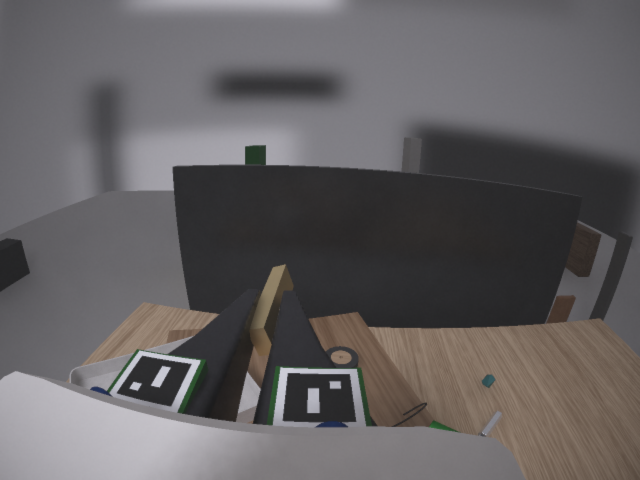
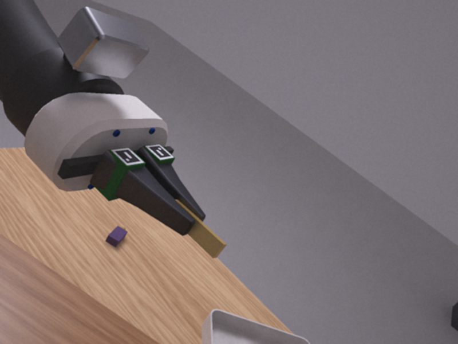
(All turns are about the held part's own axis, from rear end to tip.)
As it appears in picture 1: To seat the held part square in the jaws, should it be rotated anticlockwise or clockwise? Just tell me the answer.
Clockwise
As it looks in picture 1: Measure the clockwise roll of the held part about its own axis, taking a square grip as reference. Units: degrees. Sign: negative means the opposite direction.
-18
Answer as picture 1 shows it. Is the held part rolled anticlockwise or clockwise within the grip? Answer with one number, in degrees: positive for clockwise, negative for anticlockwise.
-18
